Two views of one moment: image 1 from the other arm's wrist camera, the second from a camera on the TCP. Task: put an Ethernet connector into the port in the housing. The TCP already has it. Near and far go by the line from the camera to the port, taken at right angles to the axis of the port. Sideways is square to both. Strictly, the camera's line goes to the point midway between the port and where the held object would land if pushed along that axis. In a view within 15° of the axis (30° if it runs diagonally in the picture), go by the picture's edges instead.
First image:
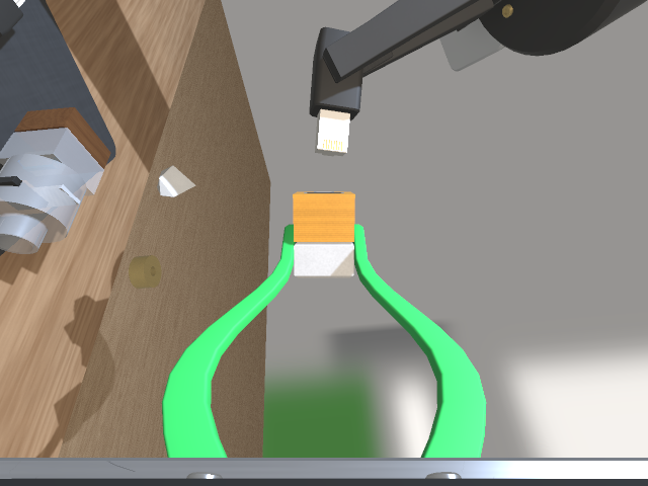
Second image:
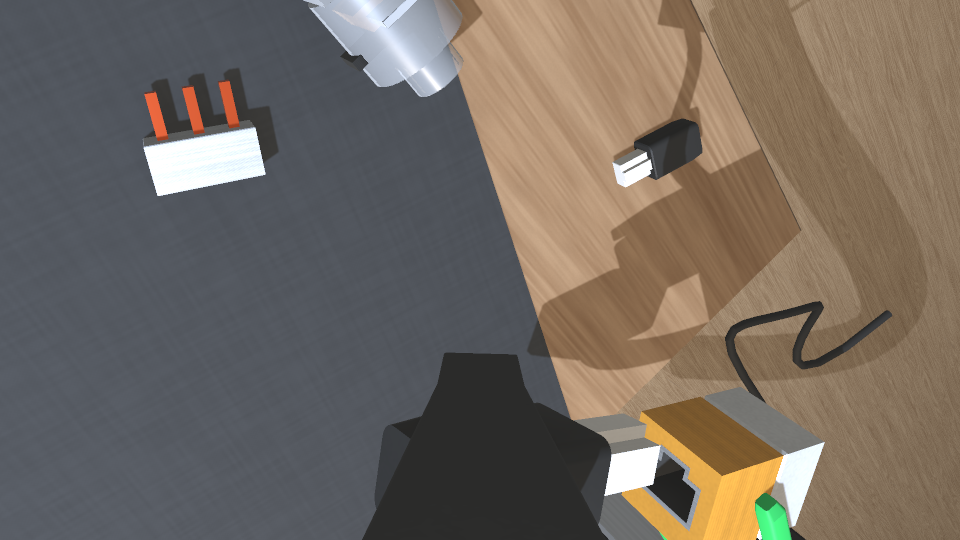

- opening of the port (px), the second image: (667, 486)
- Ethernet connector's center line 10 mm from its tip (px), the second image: (587, 458)
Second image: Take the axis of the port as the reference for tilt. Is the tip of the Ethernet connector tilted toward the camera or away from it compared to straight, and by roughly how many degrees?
Away from the camera, 10°
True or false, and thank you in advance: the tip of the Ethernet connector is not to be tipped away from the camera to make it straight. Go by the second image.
True
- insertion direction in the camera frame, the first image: [0.00, 0.98, 0.20]
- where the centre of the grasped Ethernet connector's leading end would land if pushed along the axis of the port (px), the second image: (694, 432)
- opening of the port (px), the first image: (323, 192)
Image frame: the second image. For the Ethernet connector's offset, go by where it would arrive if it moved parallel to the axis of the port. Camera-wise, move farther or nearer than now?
Farther
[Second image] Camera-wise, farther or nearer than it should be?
Nearer
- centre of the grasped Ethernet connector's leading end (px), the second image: (630, 450)
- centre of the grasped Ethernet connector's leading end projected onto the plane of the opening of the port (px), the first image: (330, 191)
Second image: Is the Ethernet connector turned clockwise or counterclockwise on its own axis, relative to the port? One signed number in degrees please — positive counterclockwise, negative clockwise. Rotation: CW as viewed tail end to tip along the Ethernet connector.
11
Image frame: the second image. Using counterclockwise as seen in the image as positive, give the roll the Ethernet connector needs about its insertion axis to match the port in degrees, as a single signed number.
-11
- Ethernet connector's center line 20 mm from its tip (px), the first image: (334, 100)
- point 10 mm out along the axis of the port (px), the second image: (626, 499)
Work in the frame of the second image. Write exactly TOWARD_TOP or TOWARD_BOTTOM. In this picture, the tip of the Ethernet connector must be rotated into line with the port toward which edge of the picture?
TOWARD_TOP
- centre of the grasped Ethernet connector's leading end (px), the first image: (330, 152)
